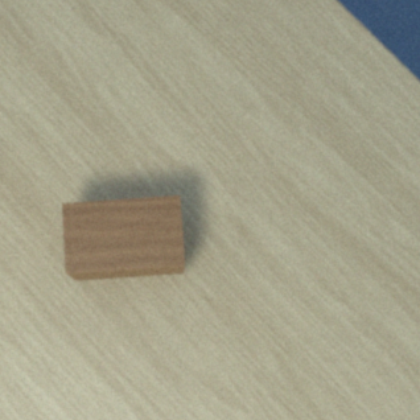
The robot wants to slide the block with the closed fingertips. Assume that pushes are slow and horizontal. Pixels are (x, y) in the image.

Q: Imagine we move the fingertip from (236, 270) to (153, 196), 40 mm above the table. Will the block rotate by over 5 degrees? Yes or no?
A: Yes
